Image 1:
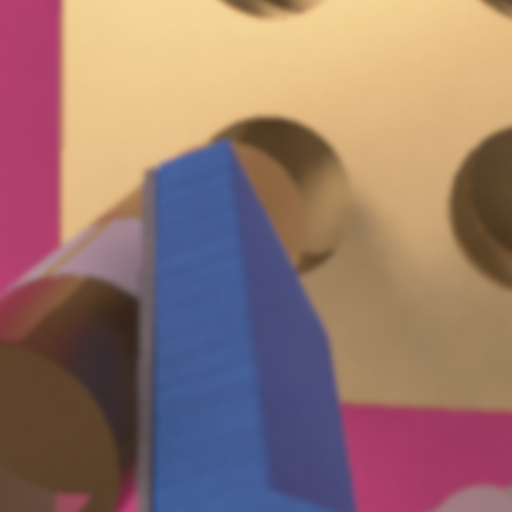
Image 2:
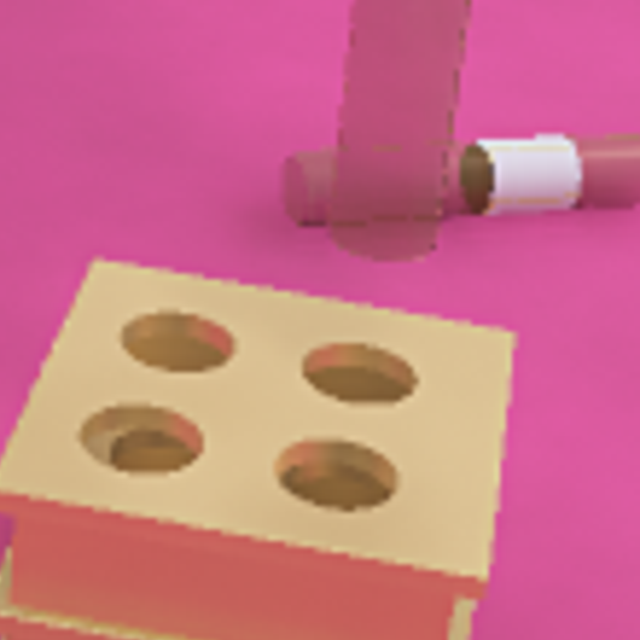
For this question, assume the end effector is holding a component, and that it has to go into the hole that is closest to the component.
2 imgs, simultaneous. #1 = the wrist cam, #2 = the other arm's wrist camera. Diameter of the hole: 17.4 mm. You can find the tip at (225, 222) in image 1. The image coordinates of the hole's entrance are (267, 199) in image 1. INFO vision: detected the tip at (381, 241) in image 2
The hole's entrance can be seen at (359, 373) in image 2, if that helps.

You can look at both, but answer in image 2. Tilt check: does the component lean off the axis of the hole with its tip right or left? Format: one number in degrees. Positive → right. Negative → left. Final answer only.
1

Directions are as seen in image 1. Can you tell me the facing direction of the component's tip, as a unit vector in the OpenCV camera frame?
[0.19, -0.17, 0.97]

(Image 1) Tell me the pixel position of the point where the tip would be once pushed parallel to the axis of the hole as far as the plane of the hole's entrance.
(266, 197)

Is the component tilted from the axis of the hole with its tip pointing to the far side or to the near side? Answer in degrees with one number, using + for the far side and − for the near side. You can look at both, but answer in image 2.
-4

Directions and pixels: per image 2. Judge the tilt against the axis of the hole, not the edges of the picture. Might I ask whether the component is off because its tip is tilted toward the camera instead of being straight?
Yes

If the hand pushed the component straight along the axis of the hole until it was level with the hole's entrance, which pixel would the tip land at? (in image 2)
(360, 374)

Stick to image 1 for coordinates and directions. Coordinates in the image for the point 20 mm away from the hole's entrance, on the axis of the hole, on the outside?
(231, 221)

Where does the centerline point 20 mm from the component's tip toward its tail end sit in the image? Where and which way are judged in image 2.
(398, 109)

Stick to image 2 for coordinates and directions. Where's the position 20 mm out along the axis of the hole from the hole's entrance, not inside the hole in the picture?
(378, 254)

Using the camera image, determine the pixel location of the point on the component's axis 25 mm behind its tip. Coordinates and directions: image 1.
(175, 275)

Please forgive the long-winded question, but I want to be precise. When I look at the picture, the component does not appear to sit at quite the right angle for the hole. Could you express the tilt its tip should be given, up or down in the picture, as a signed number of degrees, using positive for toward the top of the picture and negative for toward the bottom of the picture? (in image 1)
-4°

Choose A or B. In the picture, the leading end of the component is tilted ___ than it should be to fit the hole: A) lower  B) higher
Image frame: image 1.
B
